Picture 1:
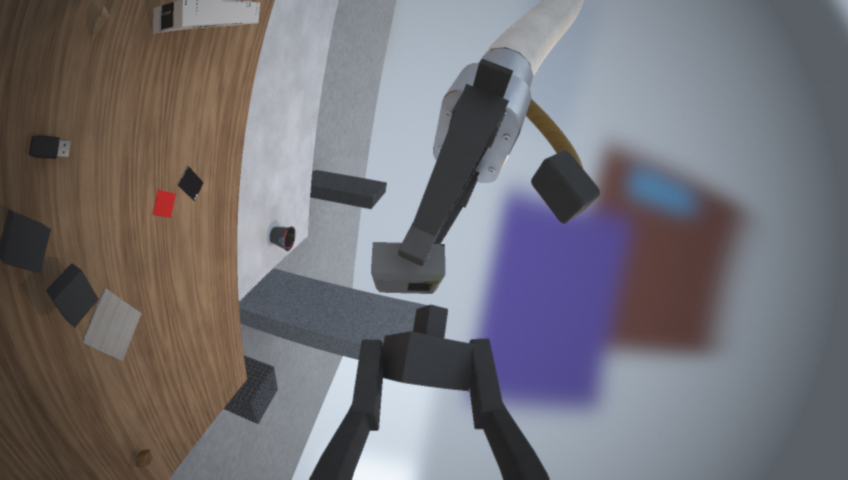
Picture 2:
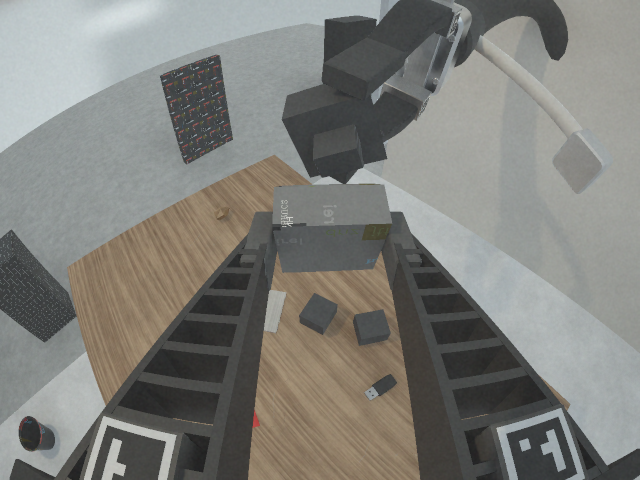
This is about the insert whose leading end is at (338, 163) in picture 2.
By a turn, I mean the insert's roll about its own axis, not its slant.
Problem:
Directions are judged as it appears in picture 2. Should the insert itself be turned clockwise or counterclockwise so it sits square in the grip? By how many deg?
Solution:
clockwise, 24°
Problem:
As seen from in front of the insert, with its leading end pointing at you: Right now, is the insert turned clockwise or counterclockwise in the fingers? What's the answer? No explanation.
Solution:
counterclockwise
